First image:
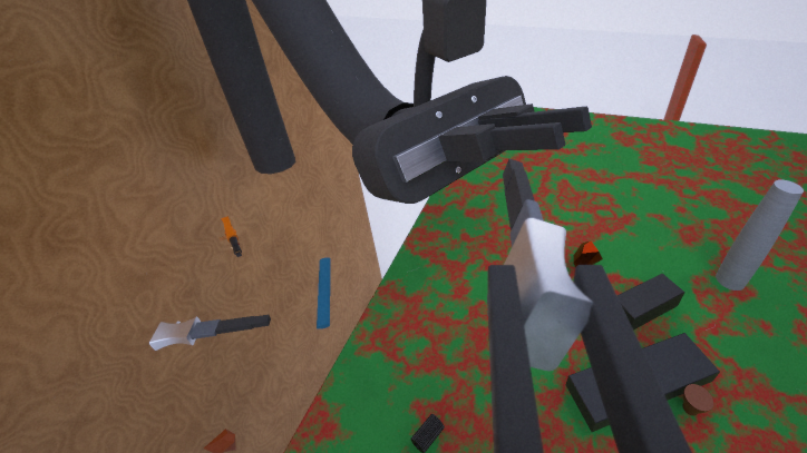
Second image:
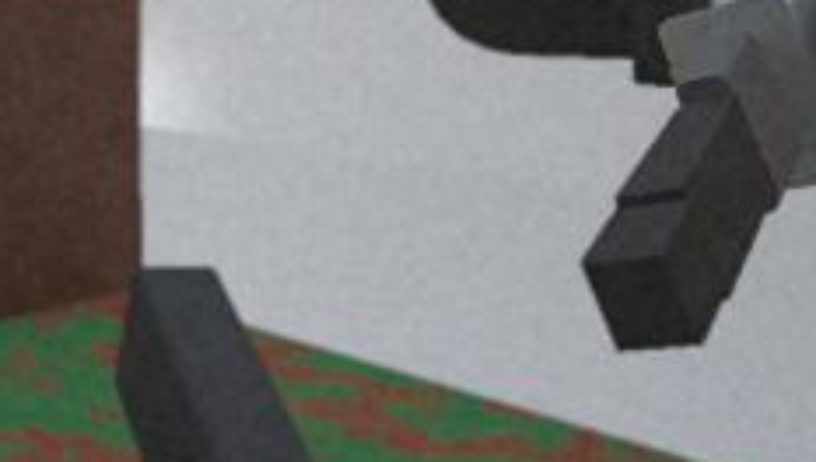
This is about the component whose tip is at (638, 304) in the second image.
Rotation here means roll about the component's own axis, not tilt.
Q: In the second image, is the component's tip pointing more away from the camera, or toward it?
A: Toward
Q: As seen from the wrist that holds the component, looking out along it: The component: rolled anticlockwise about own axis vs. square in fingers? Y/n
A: No
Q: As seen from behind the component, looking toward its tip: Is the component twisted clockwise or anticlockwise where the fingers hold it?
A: Clockwise
